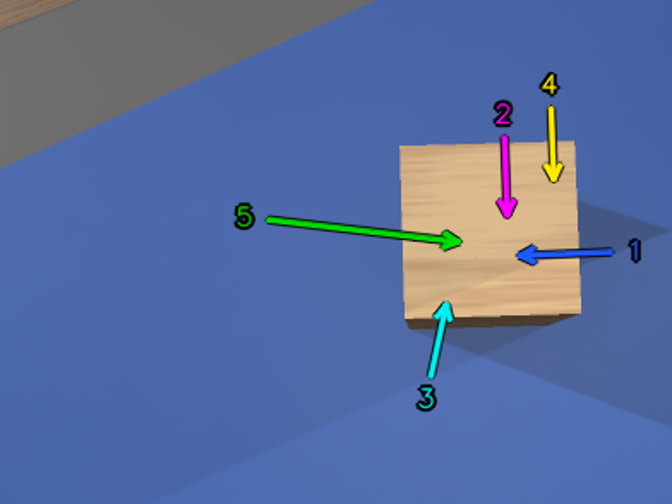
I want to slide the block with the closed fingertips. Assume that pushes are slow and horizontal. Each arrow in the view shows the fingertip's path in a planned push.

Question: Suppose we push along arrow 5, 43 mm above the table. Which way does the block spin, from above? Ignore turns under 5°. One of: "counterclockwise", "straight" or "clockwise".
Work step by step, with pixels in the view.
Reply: The push goes from (268, 219) to (458, 241).
In the view, it goes mostly right.
The center of mass is at (482, 245).
The push's line passes through the center of mass.
Pushing right, through the center of mass, slides it with almost no turn.
Answer: straight
